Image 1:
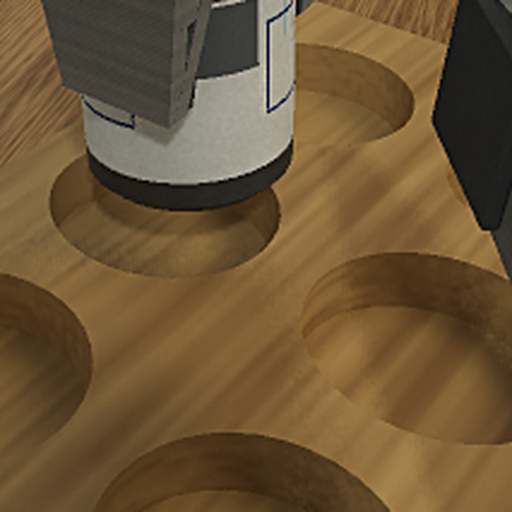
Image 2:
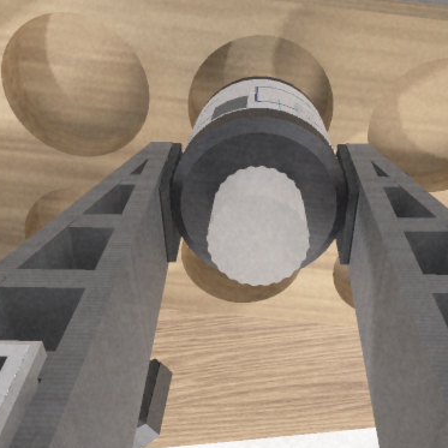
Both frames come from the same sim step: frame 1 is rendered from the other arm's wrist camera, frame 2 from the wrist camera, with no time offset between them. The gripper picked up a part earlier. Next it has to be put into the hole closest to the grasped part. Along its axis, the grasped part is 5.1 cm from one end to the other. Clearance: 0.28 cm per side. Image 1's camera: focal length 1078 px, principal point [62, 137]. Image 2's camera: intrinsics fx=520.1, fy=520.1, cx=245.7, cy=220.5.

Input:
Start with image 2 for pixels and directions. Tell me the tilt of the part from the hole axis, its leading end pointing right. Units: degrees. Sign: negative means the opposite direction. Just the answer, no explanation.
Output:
0

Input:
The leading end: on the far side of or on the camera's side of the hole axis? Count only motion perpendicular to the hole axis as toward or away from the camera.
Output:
Far side

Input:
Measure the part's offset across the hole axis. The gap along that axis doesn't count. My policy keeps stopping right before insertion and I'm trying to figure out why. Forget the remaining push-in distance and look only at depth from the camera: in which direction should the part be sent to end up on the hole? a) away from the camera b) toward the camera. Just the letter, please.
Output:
b

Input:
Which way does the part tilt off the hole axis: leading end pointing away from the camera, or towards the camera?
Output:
Away
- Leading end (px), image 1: [189, 163]
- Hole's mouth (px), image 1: [164, 202]
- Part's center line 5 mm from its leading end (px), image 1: [188, 133]
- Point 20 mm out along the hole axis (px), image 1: [172, 91]
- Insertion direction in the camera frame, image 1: [-0.01, 0.83, 0.55]
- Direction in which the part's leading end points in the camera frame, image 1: [0.09, 0.87, 0.49]
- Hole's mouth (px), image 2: [260, 110]
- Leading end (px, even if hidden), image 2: [259, 139]
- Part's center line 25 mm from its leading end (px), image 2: [258, 177]
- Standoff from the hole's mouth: 9.0 mm
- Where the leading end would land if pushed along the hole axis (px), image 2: [259, 124]
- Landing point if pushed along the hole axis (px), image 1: [185, 211]
